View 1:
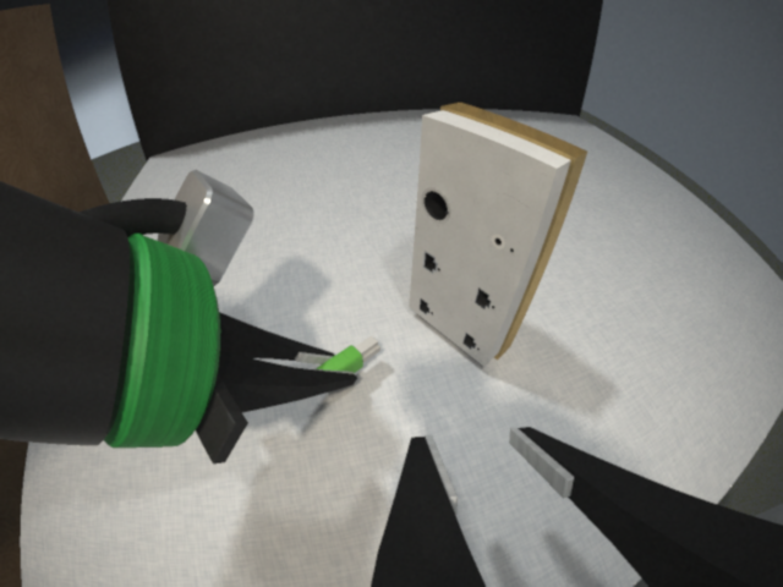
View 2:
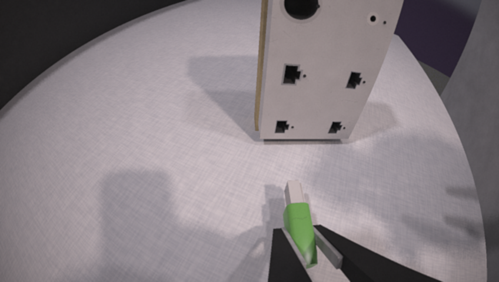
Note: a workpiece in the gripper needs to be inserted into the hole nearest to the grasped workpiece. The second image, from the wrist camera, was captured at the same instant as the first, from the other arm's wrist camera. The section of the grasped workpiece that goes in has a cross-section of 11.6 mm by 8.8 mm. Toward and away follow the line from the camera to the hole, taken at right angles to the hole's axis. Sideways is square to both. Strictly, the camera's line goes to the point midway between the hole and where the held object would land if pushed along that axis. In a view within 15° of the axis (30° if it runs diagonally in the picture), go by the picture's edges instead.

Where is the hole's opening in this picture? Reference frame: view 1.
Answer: (423, 306)
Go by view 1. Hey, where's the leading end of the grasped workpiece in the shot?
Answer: (375, 343)
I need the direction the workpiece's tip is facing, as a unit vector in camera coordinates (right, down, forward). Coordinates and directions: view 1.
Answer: [0.74, -0.47, 0.49]
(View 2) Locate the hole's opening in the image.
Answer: (280, 126)
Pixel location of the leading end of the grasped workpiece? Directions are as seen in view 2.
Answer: (291, 185)
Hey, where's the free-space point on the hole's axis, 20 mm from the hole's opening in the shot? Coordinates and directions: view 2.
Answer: (285, 148)
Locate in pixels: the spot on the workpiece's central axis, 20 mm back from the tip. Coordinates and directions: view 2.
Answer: (296, 217)
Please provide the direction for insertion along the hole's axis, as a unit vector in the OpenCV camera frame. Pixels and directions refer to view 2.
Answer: [-0.03, -0.75, 0.66]
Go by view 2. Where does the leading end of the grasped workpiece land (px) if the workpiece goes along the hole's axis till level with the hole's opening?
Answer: (280, 128)
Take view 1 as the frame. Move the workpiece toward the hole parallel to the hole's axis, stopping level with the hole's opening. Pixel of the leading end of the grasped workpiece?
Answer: (423, 308)
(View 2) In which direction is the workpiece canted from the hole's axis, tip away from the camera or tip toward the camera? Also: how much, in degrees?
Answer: 1° away
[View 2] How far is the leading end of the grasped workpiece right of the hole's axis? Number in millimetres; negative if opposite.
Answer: 0
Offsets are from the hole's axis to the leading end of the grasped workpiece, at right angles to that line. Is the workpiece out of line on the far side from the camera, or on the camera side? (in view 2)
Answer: On the far side from the camera, 2 mm.
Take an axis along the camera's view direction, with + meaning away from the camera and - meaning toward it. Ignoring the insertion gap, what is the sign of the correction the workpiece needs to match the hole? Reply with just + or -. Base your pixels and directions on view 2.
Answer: -
